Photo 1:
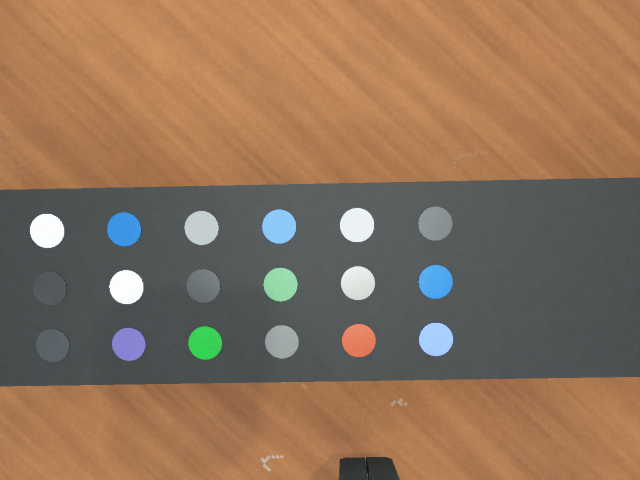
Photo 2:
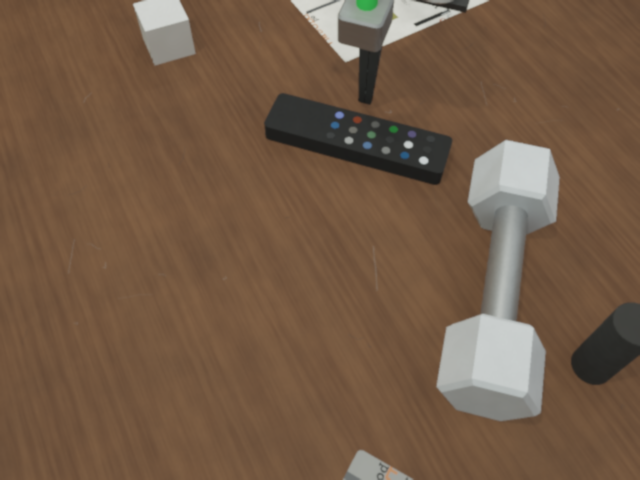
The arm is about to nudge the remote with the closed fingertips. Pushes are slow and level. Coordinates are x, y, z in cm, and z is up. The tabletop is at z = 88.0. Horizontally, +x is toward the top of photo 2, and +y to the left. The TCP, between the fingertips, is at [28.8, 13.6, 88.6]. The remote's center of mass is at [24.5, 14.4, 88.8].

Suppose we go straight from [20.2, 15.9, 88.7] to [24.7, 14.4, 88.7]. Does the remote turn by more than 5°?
No.
